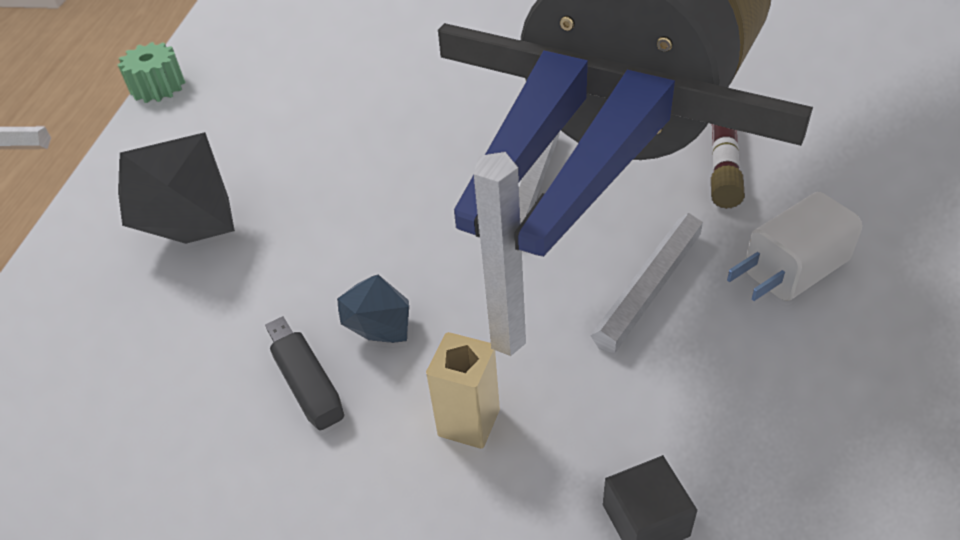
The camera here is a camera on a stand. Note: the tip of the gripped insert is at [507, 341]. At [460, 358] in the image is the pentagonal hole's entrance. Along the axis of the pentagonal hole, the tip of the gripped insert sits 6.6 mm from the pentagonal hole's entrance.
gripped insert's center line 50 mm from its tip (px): [499, 236]
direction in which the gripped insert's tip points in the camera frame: [0.07, 0.66, 0.75]
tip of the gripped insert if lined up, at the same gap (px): [459, 346]
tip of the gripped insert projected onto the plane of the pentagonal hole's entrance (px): [508, 353]
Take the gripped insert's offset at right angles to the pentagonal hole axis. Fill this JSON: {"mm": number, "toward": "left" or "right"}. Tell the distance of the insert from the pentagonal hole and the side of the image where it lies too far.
{"mm": 16, "toward": "right"}
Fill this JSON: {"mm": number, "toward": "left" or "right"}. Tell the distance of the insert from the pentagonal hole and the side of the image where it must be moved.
{"mm": 16, "toward": "left"}
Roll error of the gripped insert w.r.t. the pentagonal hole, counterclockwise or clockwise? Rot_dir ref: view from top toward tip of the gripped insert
clockwise
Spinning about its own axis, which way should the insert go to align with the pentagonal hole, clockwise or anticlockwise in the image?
It should go anticlockwise.
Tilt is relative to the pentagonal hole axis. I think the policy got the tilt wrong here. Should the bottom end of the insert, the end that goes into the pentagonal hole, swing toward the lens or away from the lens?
toward
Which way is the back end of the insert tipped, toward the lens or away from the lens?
Toward the lens
